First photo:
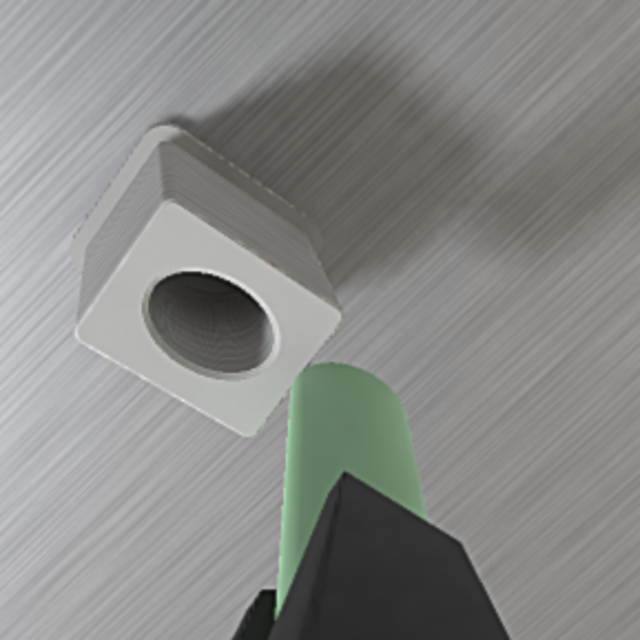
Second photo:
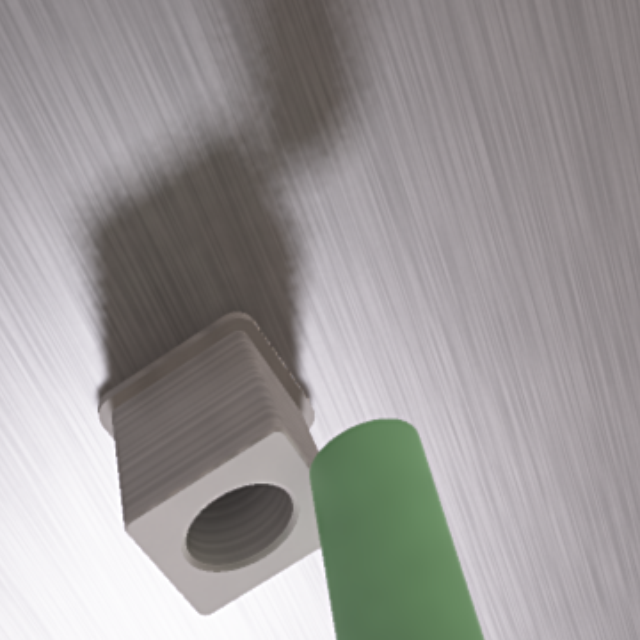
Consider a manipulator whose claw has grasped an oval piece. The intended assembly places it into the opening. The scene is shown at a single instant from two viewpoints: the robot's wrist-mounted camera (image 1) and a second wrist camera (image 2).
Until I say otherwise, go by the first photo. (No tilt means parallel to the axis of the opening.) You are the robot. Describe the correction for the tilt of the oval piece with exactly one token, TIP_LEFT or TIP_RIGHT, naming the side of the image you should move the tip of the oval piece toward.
TIP_LEFT
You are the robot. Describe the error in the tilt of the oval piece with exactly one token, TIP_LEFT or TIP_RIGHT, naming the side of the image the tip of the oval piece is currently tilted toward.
TIP_RIGHT
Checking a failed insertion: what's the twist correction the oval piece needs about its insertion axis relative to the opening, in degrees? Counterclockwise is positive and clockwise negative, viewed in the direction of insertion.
-4°
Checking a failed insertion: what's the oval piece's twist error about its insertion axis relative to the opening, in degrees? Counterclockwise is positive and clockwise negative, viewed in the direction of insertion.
4°
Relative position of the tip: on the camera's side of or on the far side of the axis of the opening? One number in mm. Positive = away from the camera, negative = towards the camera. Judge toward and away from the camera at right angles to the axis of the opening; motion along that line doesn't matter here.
14.4
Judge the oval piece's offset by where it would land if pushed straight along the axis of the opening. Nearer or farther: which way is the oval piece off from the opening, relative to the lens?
Farther
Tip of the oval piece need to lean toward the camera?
Yes
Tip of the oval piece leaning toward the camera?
No
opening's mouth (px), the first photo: [212, 325]
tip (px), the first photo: [349, 410]
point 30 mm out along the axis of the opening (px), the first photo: [231, 435]
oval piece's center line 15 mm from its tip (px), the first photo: [353, 458]
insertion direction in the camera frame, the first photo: [-0.23, -0.41, 0.88]
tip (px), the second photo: [364, 458]
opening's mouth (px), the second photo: [240, 527]
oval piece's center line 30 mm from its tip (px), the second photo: [403, 625]
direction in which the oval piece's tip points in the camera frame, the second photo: [-0.06, -0.58, 0.81]
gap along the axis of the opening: 2.7 mm
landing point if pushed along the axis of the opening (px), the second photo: [359, 448]
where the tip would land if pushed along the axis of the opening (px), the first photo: [346, 401]
